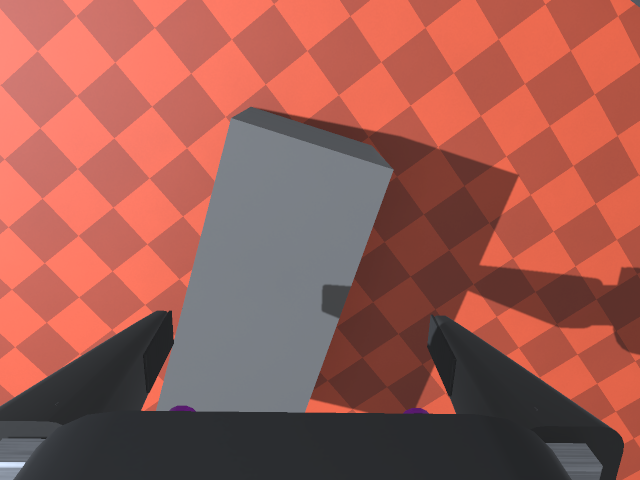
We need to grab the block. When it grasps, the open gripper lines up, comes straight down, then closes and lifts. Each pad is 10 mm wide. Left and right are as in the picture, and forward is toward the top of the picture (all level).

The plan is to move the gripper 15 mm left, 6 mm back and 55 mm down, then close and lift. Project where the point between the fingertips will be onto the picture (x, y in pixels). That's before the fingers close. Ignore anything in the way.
(262, 272)

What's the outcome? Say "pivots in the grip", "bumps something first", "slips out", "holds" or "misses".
holds
